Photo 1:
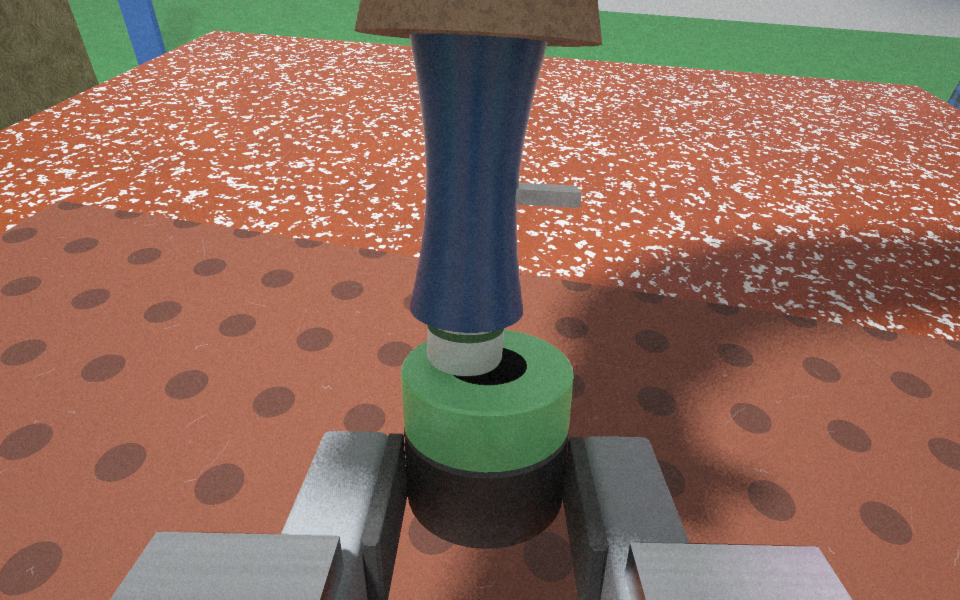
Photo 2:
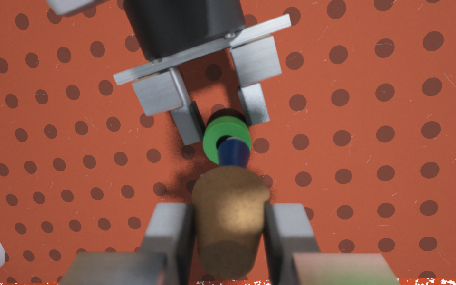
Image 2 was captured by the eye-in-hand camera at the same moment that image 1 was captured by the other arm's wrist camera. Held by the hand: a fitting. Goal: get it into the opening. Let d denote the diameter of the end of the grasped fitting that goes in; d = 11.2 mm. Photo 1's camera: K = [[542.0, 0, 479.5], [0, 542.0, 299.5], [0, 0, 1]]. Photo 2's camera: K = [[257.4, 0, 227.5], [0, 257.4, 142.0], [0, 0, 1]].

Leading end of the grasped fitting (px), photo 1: (464, 357)
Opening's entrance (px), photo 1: (487, 364)
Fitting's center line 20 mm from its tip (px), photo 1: (470, 228)
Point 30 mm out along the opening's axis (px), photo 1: (490, 157)
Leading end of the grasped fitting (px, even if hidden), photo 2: (234, 146)
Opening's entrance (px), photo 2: (227, 145)
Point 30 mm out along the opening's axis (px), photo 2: (226, 178)
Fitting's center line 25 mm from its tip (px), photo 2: (232, 172)
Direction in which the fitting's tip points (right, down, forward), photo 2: [0.05, -0.44, 0.90]
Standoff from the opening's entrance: 0.0004 m
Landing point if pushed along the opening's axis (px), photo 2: (234, 145)
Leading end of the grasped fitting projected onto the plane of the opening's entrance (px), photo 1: (464, 359)
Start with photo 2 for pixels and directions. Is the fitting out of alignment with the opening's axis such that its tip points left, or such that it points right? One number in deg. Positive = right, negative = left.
+3
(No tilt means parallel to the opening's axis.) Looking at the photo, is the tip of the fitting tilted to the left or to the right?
To the right.
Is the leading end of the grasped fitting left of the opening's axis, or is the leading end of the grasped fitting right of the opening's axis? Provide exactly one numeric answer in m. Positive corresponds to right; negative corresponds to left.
+0.0037
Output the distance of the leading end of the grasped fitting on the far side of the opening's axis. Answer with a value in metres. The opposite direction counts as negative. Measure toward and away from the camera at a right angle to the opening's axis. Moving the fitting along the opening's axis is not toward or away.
+0.0002
